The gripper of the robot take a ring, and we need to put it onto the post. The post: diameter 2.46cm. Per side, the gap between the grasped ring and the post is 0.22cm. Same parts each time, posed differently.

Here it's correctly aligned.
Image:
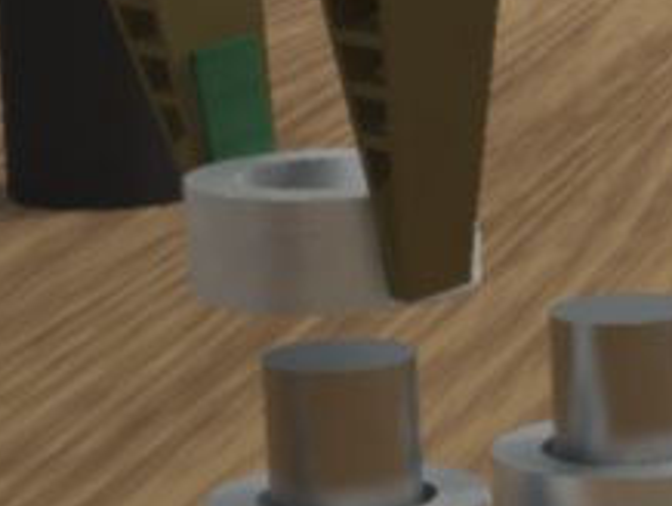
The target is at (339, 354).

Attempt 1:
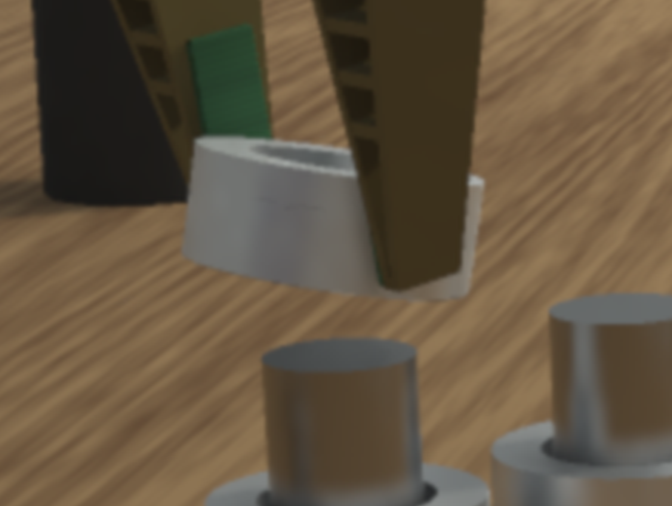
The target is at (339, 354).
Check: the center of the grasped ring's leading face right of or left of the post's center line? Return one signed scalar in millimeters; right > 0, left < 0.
-2

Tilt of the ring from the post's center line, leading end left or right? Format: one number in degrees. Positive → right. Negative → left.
-11
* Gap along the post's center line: 12 mm

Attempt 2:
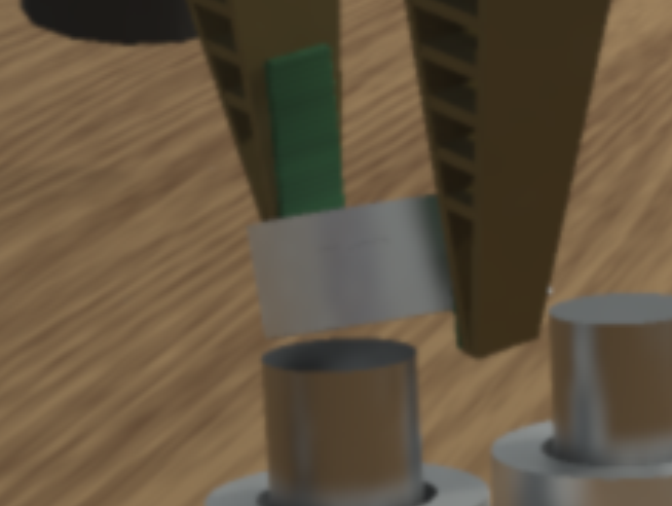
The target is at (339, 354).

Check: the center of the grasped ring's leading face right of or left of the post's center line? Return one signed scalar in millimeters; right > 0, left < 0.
+11

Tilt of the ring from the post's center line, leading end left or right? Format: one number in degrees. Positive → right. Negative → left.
+6
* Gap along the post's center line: 6 mm

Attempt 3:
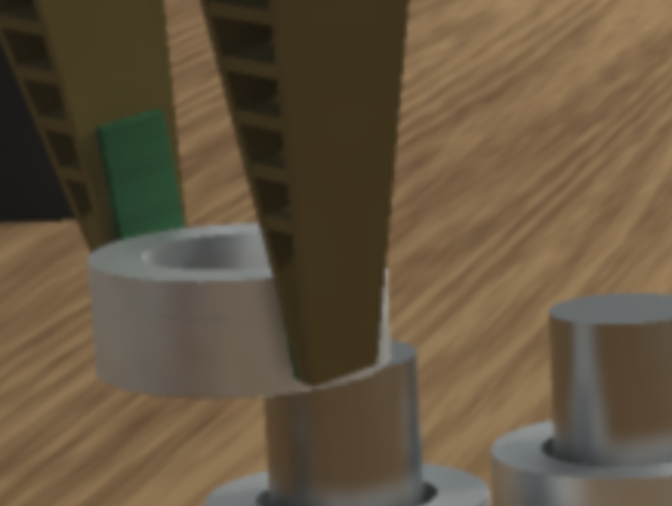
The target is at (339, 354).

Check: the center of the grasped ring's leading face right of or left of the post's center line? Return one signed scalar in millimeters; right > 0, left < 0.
-15

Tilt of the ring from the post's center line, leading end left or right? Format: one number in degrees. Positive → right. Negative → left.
0
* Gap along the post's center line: 2 mm

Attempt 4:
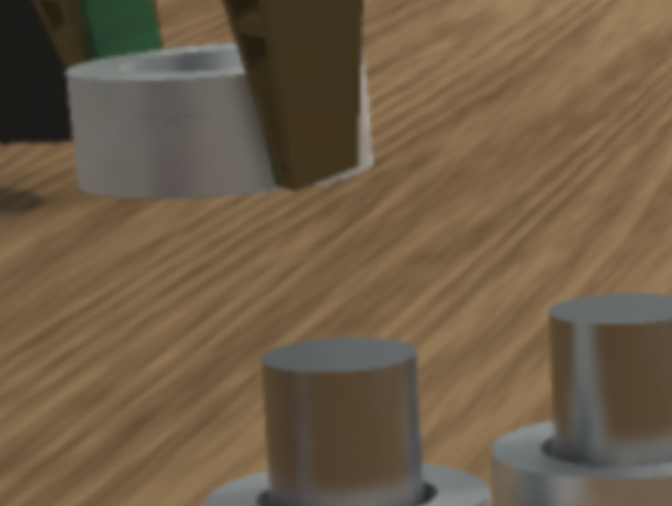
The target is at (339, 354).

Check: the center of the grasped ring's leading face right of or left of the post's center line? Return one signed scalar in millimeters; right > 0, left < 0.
-16

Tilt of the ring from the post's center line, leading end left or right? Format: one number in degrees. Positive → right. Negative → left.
+2
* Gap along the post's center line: 29 mm

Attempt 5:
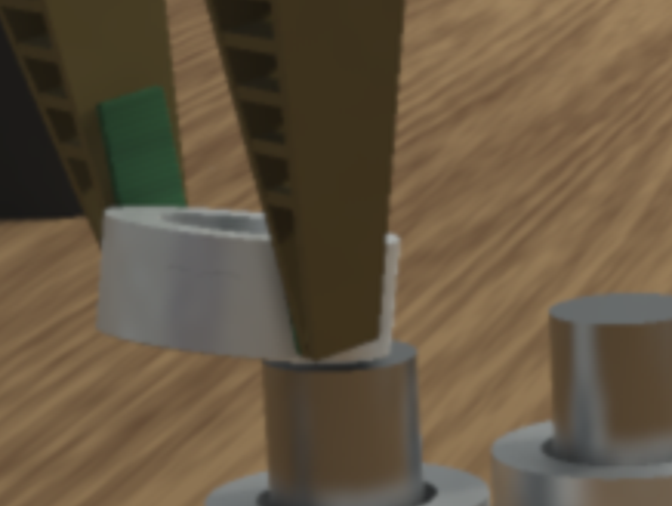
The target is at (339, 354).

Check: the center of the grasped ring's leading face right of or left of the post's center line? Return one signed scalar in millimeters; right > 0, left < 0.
-15

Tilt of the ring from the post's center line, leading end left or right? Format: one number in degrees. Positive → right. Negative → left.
-8
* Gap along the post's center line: 5 mm

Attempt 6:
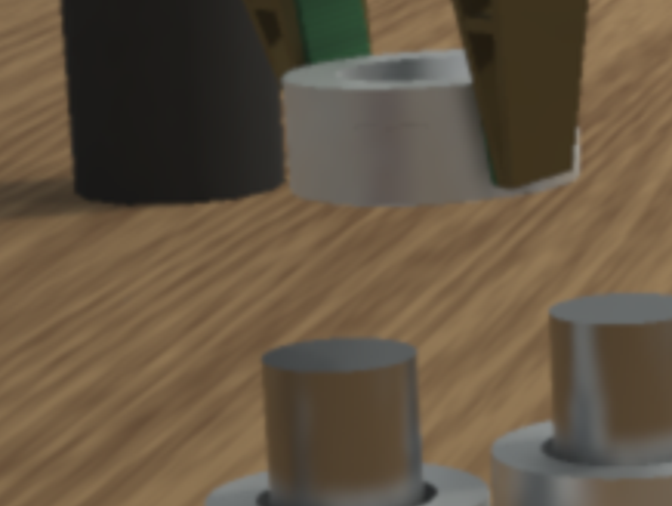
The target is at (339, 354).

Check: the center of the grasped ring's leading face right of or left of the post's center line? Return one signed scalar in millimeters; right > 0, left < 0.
+16

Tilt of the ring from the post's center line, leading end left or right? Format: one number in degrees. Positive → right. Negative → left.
+1
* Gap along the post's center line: 26 mm

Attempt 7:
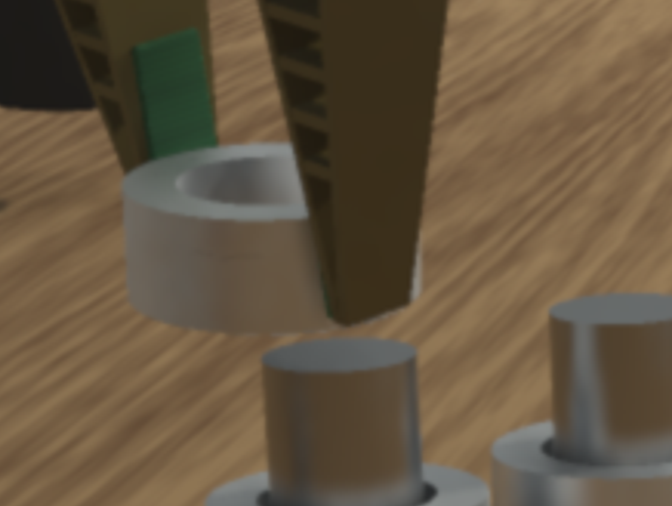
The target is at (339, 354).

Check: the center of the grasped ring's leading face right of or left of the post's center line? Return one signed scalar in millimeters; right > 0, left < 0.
-9

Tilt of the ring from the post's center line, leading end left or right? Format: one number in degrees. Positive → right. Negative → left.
-1
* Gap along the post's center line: 12 mm
